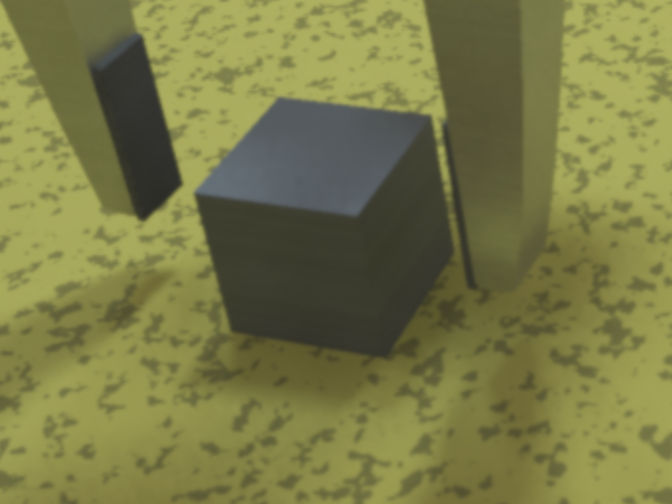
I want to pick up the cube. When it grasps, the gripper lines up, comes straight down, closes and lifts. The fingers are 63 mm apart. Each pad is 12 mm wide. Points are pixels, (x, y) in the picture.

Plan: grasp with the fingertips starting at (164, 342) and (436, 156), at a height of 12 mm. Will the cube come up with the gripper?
Yes.
